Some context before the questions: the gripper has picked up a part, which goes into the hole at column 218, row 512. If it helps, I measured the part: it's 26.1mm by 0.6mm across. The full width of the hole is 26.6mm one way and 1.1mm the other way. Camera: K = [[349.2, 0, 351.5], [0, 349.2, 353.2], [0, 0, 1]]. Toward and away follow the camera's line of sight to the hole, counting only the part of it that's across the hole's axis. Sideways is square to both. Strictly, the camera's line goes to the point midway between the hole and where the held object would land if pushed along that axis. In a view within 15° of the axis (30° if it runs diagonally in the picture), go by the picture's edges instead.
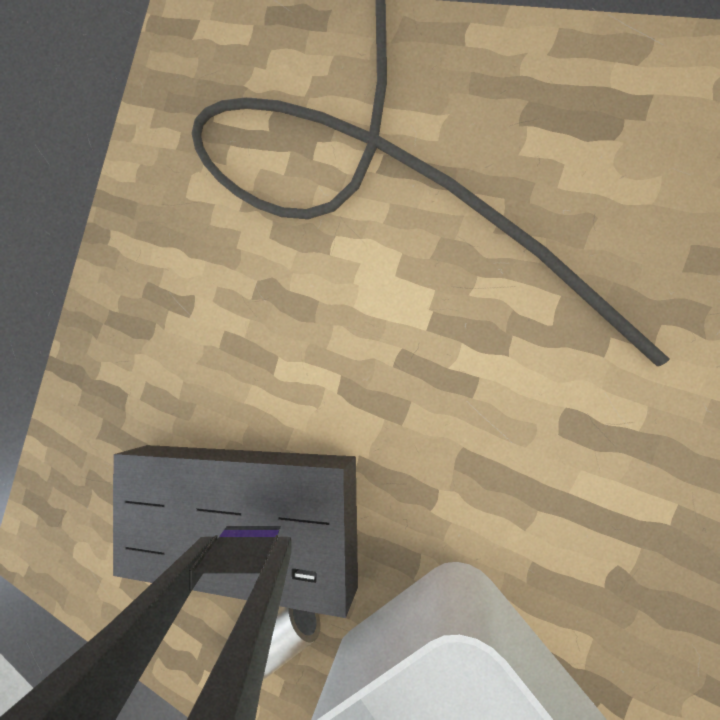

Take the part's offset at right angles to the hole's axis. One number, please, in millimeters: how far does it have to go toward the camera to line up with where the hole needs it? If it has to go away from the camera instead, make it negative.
-19 mm
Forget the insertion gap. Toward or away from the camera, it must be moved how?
Away from the camera
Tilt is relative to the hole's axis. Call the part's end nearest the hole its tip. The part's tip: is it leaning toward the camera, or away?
away
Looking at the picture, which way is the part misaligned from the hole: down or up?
Down
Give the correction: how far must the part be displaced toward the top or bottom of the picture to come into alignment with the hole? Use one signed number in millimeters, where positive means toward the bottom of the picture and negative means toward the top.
-16 mm
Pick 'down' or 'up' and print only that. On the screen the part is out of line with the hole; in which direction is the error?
down
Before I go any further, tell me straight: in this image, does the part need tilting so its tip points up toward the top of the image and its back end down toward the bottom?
No
